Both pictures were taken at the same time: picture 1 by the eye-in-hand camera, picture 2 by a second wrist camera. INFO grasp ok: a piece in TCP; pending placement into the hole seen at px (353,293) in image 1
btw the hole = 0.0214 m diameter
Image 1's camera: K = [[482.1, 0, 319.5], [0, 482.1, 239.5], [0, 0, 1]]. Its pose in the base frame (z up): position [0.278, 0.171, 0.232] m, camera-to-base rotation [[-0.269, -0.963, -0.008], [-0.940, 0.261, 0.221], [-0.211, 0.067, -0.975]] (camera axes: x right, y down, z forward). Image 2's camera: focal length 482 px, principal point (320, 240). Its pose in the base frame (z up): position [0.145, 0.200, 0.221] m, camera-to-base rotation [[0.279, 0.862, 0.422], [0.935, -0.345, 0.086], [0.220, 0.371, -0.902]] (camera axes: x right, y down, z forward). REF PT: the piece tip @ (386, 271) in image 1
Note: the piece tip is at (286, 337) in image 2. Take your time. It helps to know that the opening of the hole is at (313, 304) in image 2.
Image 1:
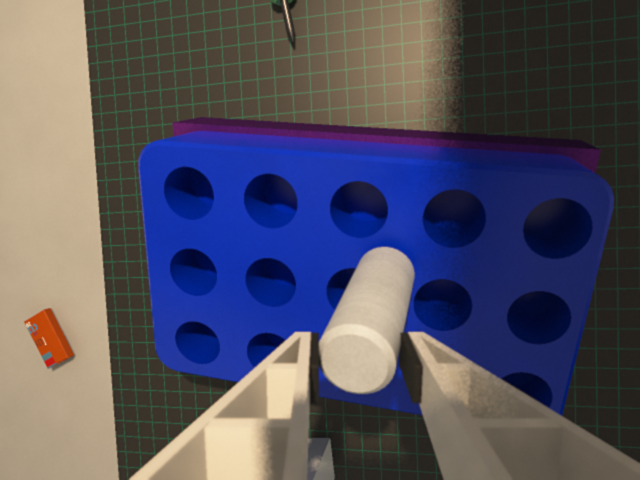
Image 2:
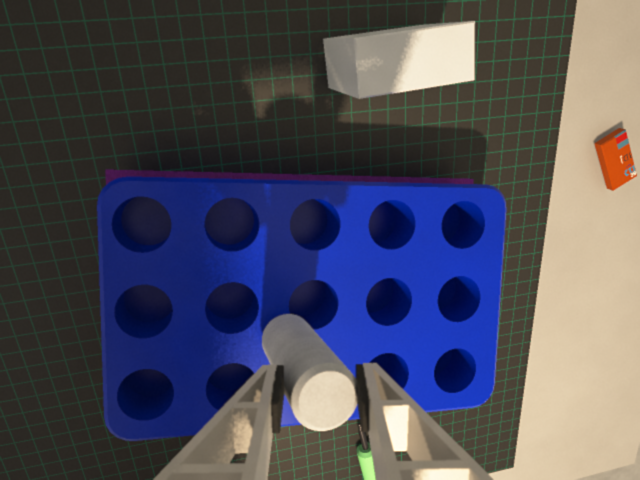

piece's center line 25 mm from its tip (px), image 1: (375, 302)
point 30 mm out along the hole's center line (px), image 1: (338, 332)
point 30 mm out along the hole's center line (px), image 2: (332, 325)
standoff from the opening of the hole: 3.6 mm
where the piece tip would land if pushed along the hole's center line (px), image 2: (284, 334)
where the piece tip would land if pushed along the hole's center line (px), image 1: (387, 268)
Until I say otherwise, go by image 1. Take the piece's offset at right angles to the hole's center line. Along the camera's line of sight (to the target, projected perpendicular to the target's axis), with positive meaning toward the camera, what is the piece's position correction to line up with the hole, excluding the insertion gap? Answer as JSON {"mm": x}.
{"mm": -14.7}
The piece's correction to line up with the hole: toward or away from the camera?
Away
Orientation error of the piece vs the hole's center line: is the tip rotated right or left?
right
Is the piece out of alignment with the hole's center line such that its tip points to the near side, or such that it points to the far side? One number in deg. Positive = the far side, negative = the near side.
-1
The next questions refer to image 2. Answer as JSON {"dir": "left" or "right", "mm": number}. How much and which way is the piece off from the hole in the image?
{"dir": "left", "mm": 12.4}
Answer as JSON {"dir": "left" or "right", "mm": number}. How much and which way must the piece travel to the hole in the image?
{"dir": "right", "mm": 12.4}
